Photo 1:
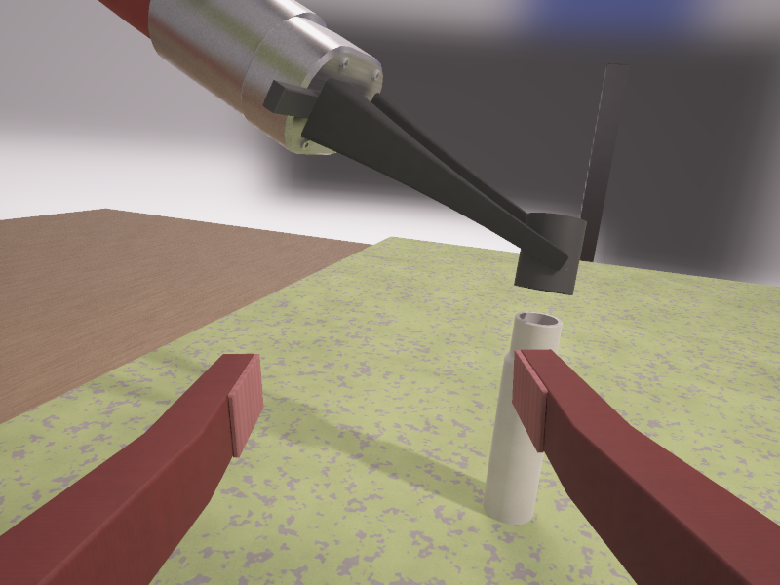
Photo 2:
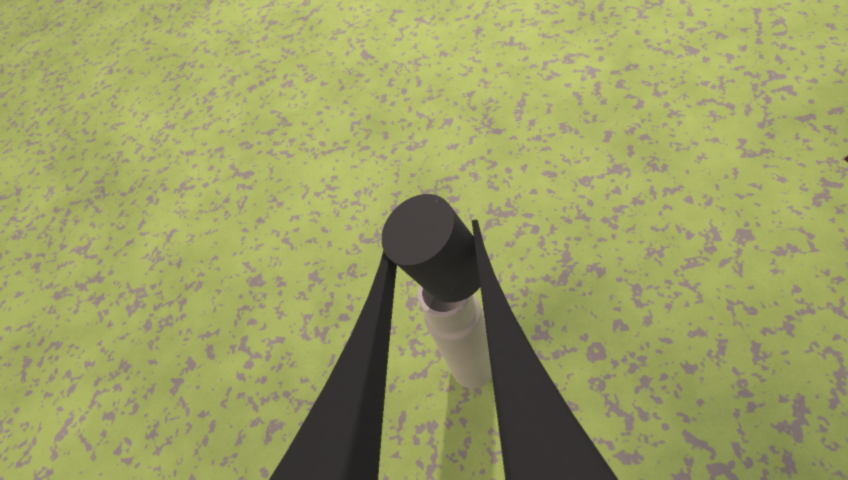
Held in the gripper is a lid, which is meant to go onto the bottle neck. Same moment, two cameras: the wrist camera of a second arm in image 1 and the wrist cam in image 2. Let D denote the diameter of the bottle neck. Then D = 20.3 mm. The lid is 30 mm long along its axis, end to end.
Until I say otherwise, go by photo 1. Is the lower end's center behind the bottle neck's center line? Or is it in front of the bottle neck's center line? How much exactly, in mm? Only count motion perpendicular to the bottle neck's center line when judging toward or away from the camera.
7 mm in front
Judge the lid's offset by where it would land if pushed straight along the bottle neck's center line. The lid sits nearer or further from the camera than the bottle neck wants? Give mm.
Nearer, 7 mm.
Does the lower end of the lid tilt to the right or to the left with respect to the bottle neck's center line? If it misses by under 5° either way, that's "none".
none
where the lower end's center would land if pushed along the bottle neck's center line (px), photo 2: (461, 287)
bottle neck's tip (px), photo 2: (443, 291)
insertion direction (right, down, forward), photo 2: [0.18, 0.51, 0.84]
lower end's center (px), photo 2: (455, 270)
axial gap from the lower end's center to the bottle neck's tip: 14 mm
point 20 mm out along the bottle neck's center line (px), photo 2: (434, 266)
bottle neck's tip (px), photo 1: (538, 318)
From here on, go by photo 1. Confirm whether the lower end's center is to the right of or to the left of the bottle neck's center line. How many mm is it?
0 mm
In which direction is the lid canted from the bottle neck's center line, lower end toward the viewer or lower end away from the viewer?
toward
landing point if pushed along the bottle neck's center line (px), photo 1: (537, 322)
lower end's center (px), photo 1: (542, 290)
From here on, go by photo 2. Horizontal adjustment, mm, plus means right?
-7 mm
